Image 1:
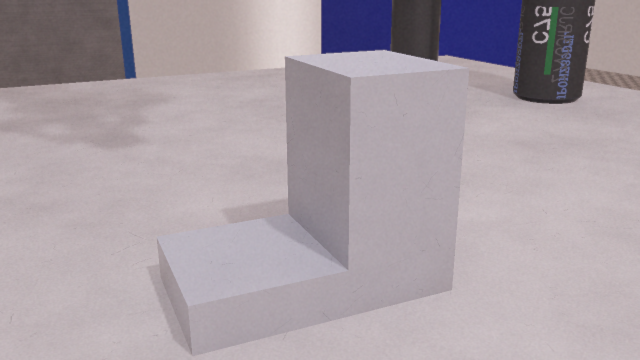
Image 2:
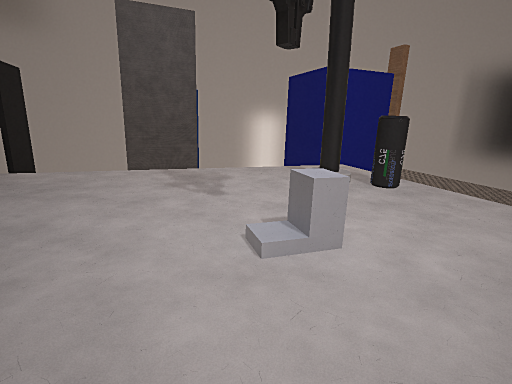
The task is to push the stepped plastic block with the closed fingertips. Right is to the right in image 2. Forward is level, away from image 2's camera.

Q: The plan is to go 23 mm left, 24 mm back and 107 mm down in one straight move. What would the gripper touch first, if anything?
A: Nothing
